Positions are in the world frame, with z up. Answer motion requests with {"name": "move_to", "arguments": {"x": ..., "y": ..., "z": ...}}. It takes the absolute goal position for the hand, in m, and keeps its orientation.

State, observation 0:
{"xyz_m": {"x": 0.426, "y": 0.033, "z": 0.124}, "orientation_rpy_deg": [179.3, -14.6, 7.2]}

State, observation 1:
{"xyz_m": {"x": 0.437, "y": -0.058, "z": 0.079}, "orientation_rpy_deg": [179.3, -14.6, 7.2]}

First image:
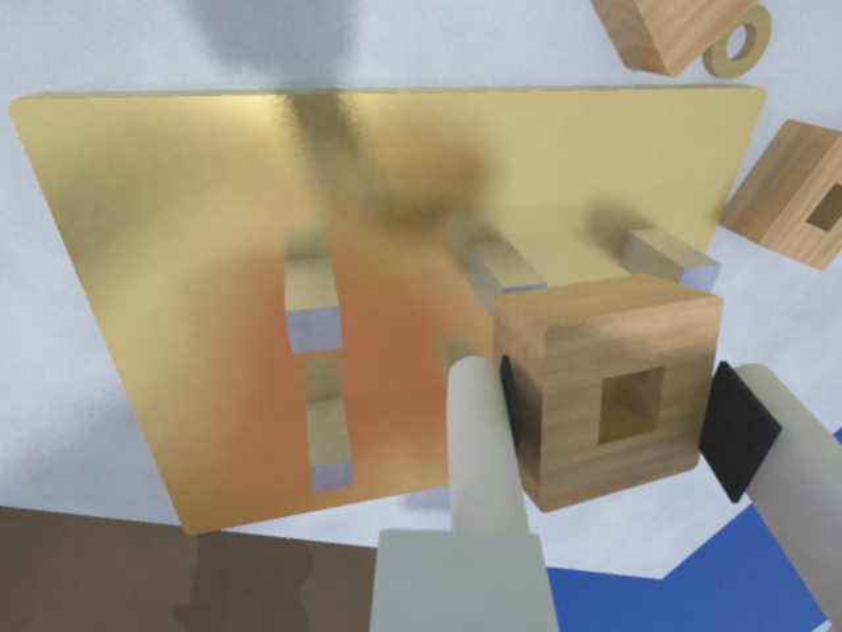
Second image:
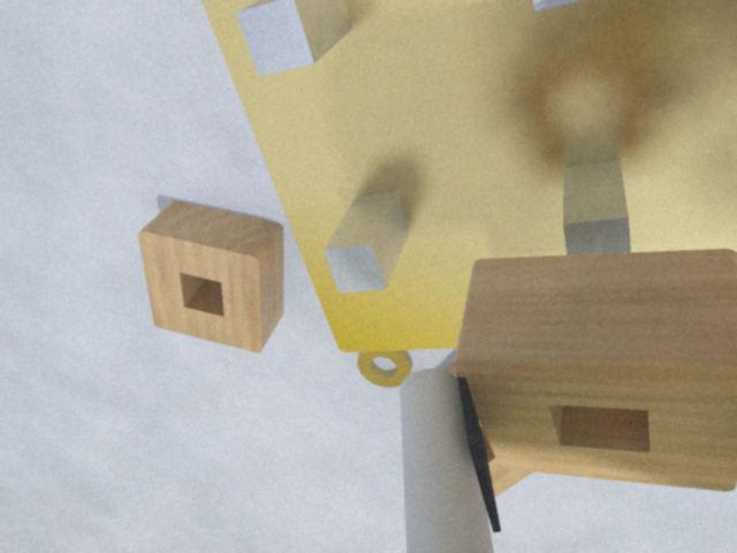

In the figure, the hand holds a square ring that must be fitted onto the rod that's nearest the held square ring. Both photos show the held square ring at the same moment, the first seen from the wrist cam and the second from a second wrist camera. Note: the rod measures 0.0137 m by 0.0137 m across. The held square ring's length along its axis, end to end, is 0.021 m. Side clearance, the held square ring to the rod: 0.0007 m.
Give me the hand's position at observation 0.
{"x": 0.426, "y": 0.033, "z": 0.124}
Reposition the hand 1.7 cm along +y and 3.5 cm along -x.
{"name": "move_to", "arguments": {"x": 0.402, "y": -0.041, "z": 0.079}}
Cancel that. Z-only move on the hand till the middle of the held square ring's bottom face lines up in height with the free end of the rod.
{"name": "move_to", "arguments": {"x": 0.437, "y": -0.058, "z": 0.051}}
